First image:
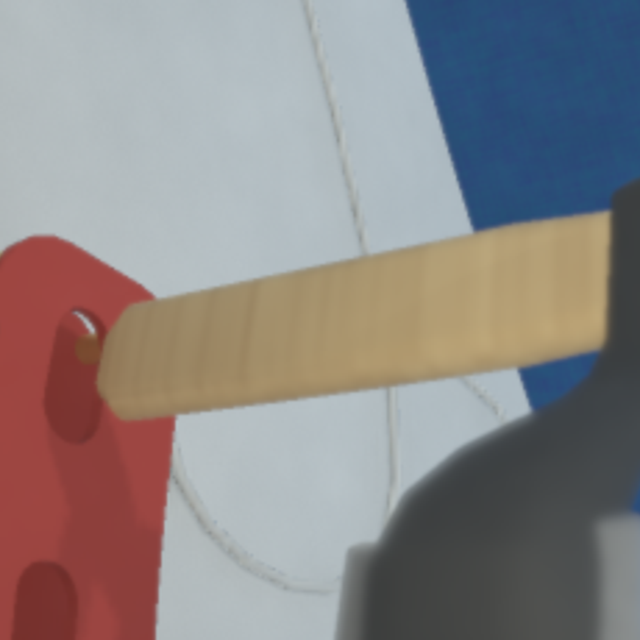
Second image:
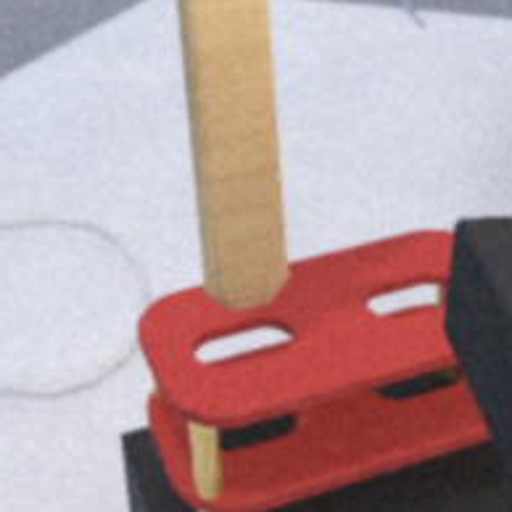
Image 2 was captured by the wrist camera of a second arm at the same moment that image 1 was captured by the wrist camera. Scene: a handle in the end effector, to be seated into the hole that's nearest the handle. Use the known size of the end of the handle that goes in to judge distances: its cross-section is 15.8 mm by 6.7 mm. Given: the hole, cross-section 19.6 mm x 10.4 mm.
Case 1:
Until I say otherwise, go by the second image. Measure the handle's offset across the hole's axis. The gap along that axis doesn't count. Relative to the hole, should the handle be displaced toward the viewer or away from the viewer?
Away from the viewer

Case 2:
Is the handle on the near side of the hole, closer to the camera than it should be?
Yes

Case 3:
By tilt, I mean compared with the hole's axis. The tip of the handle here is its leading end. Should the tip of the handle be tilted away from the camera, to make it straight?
Yes

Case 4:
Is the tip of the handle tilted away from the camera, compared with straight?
No

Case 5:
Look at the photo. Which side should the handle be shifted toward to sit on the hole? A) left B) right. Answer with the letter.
A
